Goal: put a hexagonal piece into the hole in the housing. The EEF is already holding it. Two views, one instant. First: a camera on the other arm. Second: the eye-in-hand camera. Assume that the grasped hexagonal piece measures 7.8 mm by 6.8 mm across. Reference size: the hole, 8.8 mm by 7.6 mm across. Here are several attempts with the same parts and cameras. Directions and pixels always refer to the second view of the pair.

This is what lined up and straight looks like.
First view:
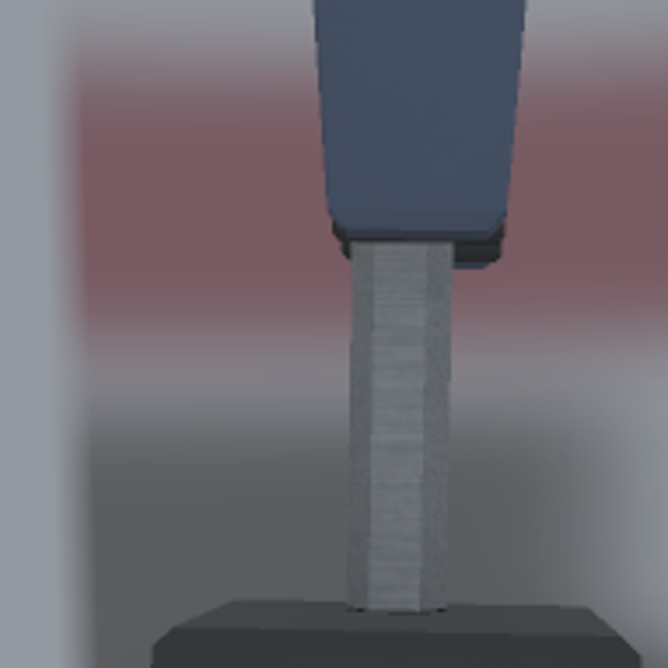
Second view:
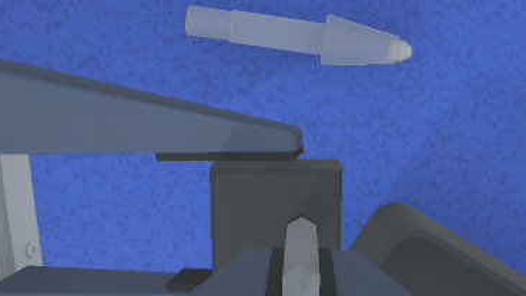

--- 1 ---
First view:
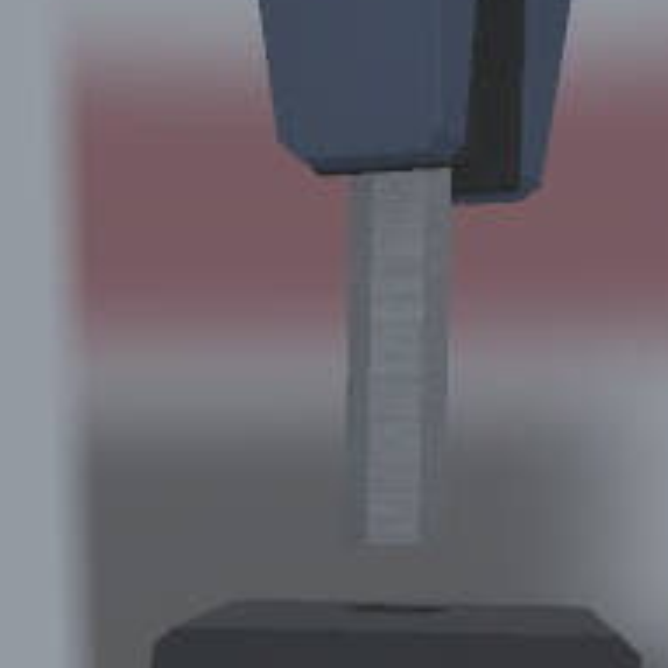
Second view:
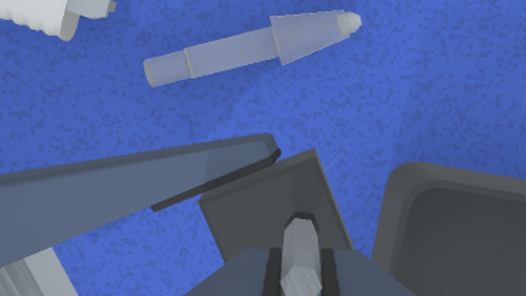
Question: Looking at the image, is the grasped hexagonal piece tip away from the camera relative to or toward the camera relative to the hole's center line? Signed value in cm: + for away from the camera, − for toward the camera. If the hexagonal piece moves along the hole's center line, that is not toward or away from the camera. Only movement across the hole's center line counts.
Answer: -0.01
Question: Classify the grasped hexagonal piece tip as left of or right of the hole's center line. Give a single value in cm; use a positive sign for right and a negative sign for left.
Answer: -0.03
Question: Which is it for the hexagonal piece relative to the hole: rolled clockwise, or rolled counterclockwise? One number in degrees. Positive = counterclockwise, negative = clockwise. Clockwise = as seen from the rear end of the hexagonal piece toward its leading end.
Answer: 0
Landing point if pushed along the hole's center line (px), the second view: x=301, y=226

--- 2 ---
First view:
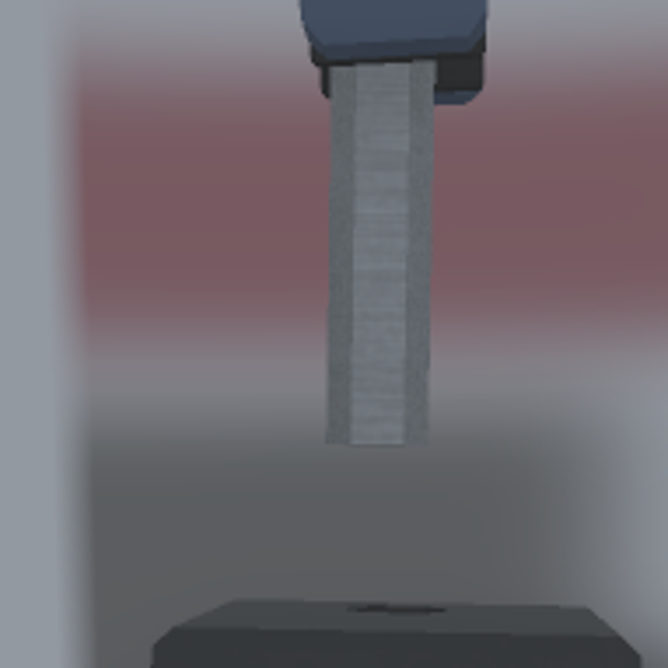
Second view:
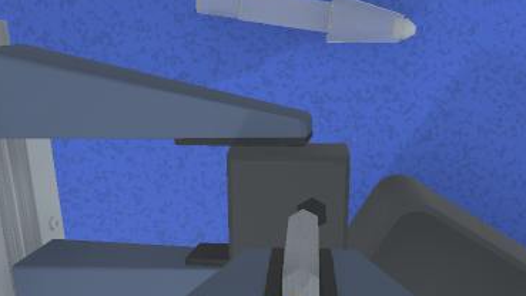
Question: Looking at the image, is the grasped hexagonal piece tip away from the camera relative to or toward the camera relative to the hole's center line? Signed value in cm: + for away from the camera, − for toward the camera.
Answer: -0.17
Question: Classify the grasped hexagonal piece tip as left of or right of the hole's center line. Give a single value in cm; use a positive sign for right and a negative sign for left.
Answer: -0.21
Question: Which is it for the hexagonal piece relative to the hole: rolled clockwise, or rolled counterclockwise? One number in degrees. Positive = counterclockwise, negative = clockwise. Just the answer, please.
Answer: 3
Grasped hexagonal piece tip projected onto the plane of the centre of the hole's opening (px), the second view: x=303, y=207

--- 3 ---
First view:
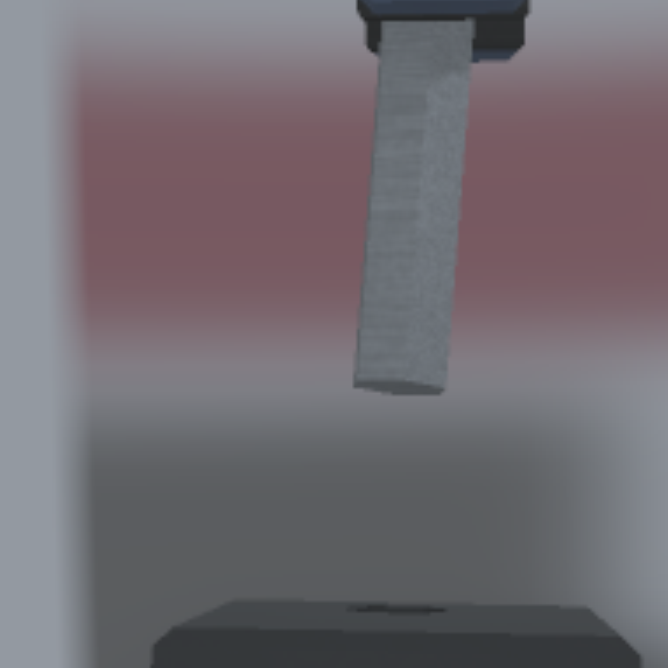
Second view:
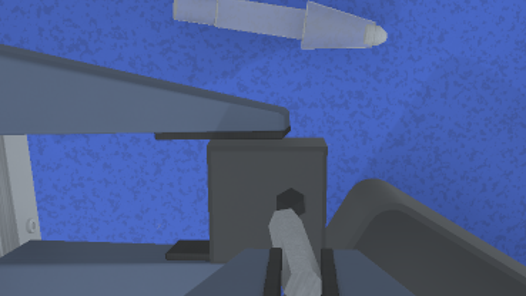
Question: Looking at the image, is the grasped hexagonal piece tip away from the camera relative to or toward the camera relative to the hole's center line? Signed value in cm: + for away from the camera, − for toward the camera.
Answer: -0.02
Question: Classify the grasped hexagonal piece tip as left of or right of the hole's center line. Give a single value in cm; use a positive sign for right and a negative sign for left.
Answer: -0.18
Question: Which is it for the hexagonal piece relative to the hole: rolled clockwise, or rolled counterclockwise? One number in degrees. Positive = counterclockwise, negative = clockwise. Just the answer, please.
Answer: -22
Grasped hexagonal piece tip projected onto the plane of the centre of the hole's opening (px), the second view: x=283, y=204

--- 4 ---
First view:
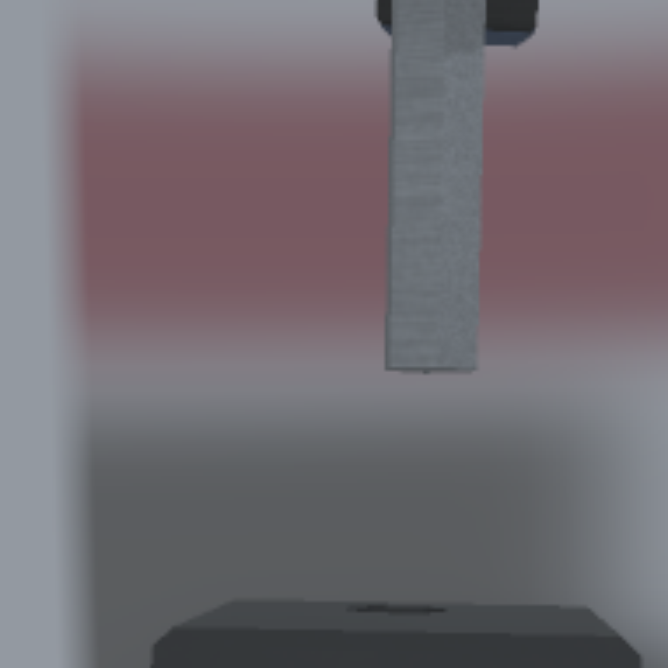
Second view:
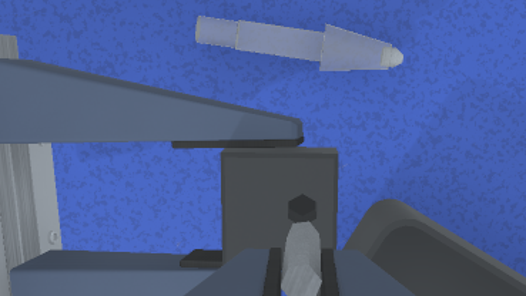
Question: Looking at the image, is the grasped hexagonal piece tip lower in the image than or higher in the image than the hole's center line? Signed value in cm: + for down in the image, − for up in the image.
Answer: 0.23
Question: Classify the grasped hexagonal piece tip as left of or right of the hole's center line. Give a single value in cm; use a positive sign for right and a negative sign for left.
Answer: 0.02
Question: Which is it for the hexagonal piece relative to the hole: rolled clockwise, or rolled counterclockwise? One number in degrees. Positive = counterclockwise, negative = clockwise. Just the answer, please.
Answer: -21
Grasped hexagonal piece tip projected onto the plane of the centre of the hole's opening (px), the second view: x=303, y=218

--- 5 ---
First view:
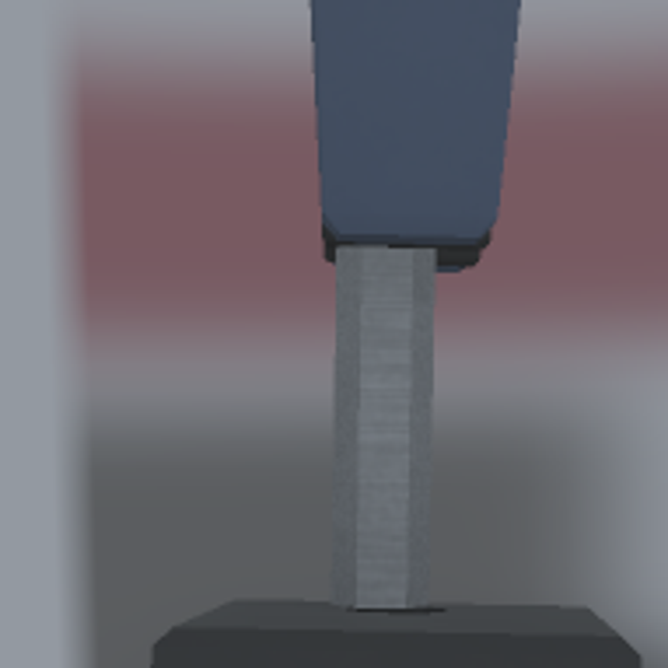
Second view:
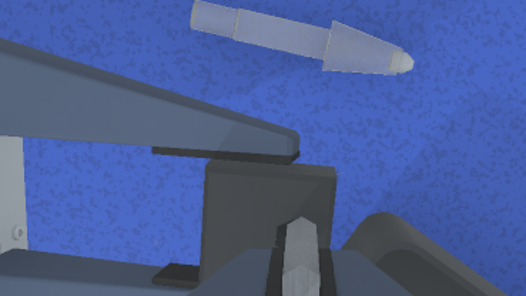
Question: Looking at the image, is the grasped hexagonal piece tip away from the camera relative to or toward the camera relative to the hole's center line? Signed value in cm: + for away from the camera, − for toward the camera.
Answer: -0.13
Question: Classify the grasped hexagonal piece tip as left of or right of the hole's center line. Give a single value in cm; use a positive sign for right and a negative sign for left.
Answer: 0.23
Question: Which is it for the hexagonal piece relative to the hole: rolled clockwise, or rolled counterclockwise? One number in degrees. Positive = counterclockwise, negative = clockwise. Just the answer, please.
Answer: 5
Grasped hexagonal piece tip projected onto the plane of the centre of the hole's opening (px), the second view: x=301, y=232
